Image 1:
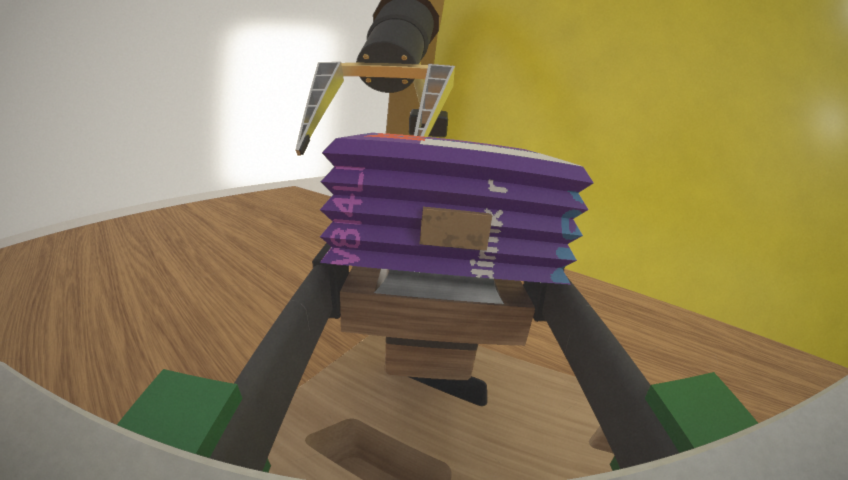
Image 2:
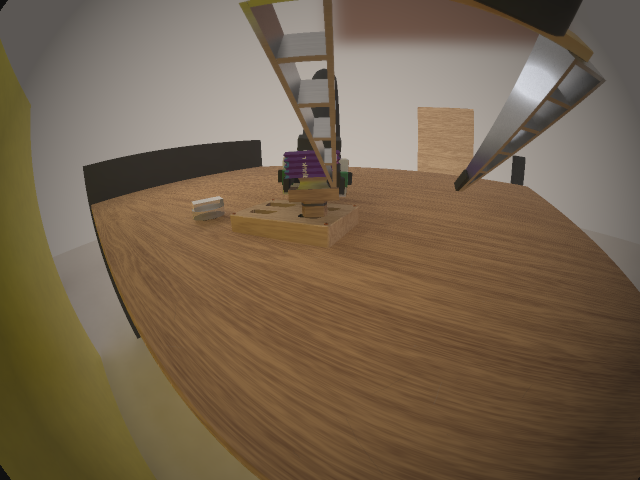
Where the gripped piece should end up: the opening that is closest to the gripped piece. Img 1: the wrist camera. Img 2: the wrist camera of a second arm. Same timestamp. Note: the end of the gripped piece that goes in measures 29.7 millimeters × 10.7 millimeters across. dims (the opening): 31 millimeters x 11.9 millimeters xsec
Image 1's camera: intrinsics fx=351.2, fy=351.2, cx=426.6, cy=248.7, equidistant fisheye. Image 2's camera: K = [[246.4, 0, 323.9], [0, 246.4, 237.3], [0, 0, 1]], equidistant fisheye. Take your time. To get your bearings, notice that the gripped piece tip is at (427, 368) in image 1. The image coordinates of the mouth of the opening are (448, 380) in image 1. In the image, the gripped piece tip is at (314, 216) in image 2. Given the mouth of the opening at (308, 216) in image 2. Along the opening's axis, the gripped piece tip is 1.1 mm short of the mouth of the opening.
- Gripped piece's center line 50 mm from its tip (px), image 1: (444, 232)
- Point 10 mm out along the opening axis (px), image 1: (452, 357)
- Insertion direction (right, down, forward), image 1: [-0.10, 0.93, 0.34]
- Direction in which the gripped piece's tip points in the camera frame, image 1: [-0.10, 0.93, 0.34]
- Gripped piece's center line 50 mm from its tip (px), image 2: (313, 173)
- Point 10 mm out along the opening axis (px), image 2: (308, 208)
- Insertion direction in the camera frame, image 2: [0.03, 0.93, 0.35]
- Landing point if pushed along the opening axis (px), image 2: (314, 217)
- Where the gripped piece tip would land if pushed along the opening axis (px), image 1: (427, 371)

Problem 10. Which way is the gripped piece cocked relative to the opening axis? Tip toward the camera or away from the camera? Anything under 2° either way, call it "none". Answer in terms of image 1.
none

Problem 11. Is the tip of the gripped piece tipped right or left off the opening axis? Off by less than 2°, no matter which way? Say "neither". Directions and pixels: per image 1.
neither

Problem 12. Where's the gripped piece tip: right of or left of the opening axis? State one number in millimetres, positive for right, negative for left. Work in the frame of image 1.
-8

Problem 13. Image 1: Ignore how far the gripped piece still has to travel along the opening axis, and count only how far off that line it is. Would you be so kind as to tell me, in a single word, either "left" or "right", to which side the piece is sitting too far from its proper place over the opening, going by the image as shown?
left

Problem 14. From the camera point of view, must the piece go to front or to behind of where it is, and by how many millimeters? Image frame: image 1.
To front, 3 mm

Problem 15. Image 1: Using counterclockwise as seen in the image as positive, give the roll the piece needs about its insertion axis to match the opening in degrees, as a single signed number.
-28

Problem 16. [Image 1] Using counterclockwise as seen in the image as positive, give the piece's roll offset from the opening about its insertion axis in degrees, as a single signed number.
28

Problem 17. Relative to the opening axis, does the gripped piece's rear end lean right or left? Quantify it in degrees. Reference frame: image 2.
0°
